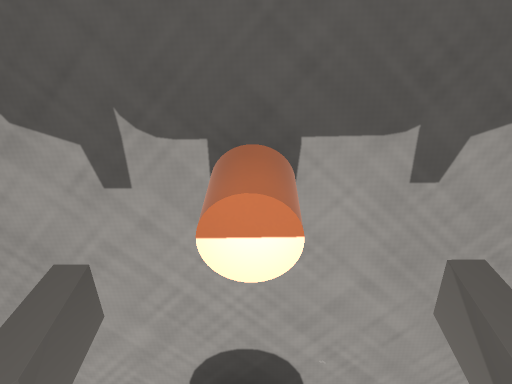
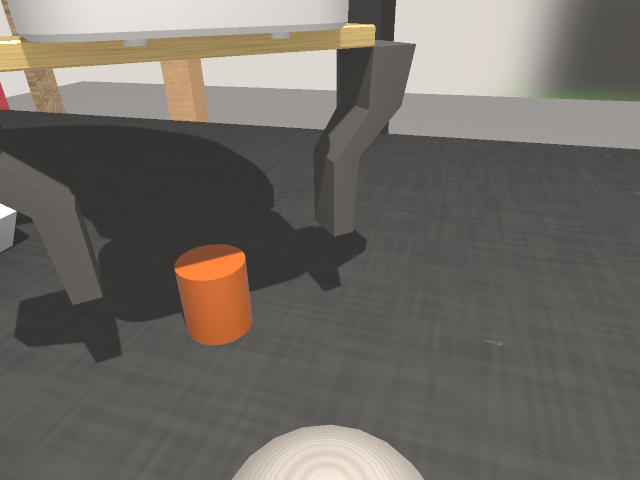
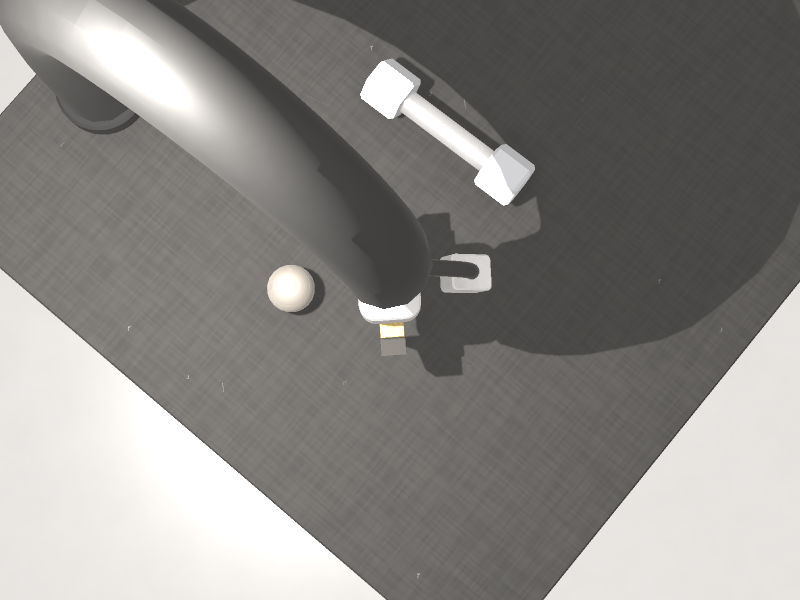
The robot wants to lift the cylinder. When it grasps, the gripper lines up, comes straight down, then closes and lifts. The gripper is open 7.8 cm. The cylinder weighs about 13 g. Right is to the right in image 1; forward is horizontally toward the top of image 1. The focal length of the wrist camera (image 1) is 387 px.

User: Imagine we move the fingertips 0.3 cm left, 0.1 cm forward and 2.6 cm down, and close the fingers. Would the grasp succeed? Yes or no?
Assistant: Yes

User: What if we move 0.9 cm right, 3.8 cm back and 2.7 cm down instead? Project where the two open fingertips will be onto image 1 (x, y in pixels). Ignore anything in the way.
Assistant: (176, 322) and (409, 320)

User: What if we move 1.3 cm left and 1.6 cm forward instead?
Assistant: (22, 233) and (394, 228)

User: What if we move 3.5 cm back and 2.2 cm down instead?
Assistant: (144, 326) and (386, 324)
